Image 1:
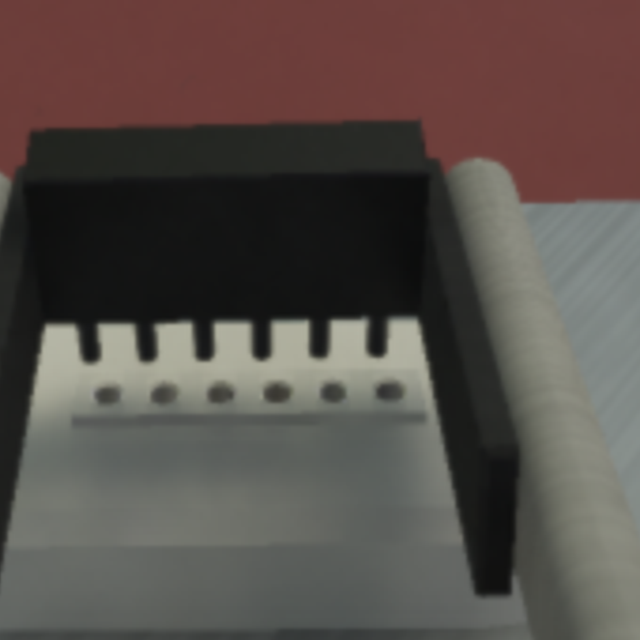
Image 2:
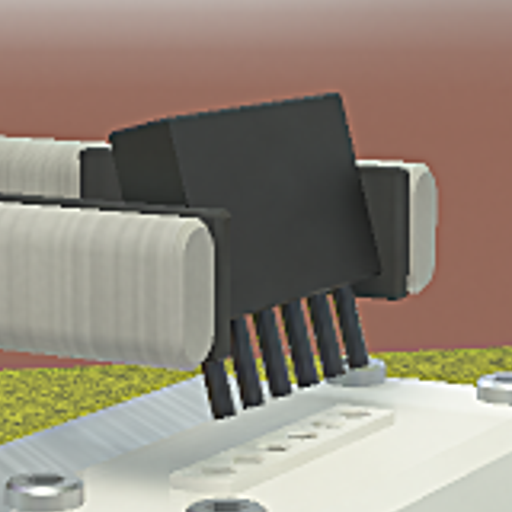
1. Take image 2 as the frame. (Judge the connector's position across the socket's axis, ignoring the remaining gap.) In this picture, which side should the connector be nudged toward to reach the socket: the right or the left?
It should be nudged toward the left.
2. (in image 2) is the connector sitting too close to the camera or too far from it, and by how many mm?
too far from the camera, 1.1 mm
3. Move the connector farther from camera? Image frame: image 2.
No
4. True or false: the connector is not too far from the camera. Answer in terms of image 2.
False
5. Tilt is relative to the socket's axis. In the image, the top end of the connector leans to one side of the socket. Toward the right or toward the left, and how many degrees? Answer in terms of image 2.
Toward the left, 13°
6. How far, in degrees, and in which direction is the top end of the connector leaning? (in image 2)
13° to the left
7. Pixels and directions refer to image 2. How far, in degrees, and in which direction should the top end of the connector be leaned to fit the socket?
13° to the right
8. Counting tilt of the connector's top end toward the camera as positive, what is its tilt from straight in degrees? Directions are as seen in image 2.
-8°
